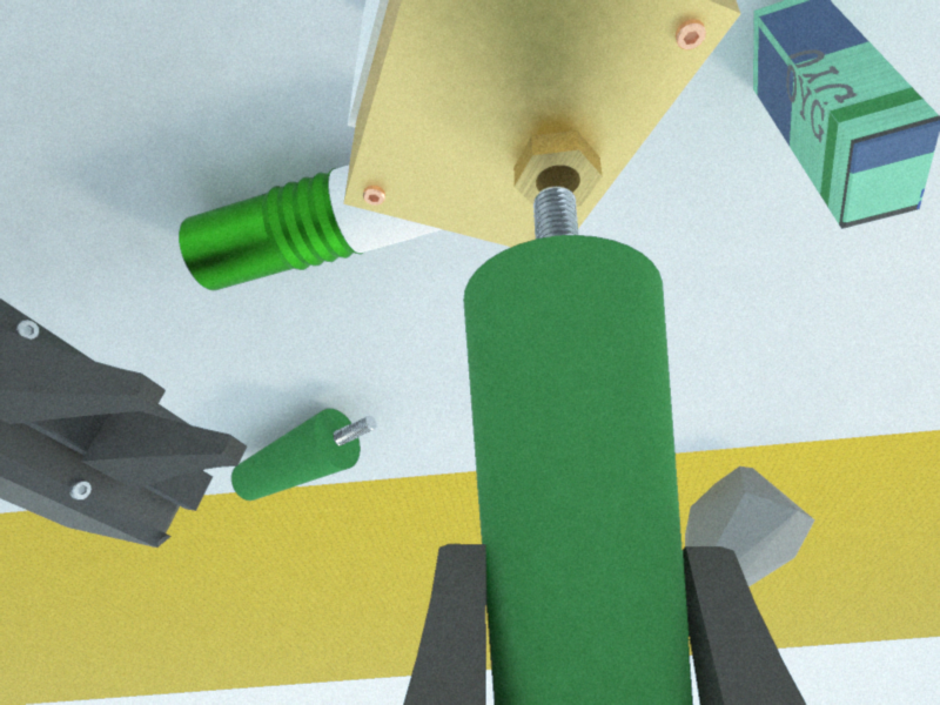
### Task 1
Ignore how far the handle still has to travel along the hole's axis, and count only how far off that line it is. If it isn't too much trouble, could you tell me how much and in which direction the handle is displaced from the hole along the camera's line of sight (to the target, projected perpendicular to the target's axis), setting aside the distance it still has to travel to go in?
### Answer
1 mm toward the camera
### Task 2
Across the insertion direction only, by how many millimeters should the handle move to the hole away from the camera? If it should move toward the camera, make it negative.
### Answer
+1 mm
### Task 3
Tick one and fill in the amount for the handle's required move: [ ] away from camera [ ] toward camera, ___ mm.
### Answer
Away from camera, 1 mm
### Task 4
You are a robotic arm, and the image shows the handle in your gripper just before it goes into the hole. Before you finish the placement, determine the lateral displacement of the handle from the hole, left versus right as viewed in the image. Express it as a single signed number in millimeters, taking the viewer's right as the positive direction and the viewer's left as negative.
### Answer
-1 mm
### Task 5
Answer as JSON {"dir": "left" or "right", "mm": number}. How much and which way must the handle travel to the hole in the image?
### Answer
{"dir": "right", "mm": 1}
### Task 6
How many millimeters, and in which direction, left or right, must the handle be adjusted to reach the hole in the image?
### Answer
1 mm, right
